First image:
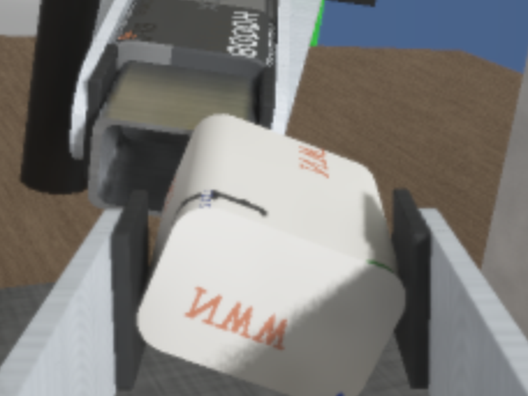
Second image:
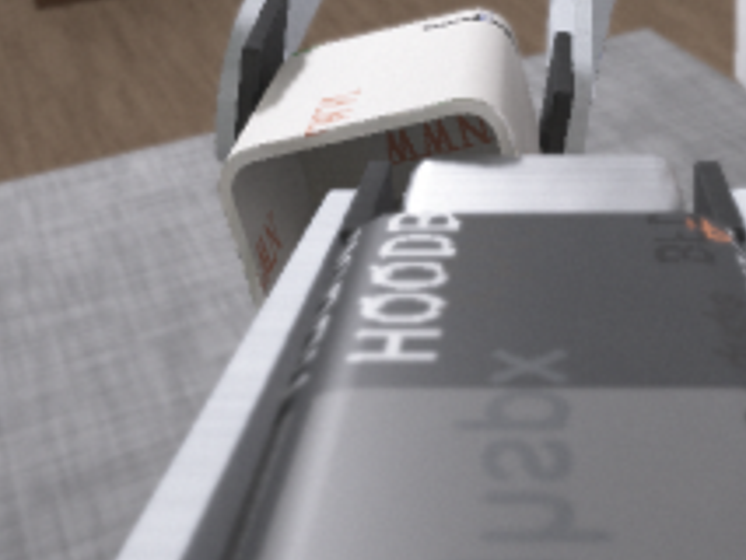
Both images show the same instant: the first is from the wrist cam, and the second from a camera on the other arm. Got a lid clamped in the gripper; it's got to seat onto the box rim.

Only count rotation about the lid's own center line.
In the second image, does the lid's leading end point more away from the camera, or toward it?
toward
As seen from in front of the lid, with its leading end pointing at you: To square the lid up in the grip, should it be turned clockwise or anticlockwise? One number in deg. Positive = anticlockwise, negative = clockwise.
-23
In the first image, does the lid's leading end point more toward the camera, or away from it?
away
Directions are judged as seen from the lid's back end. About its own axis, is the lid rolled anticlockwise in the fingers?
no
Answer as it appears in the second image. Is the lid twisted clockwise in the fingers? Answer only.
no
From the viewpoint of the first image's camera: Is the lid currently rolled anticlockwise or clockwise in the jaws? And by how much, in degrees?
clockwise, 23°
